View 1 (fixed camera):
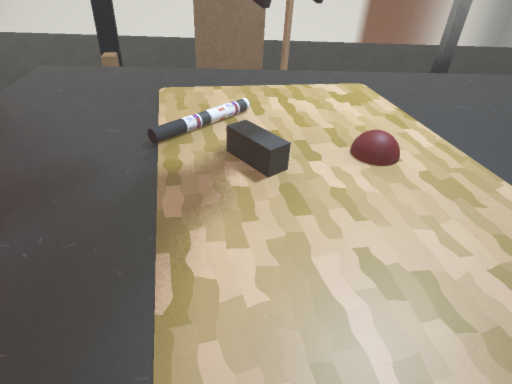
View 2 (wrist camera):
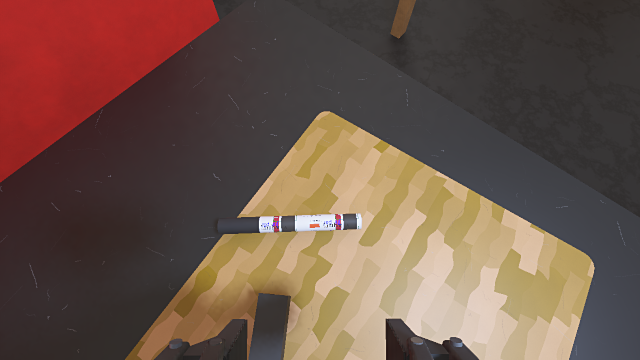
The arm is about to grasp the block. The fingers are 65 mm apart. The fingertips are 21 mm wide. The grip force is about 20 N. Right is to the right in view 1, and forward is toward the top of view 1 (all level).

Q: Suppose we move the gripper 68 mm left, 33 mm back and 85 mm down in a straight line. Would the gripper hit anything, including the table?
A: No
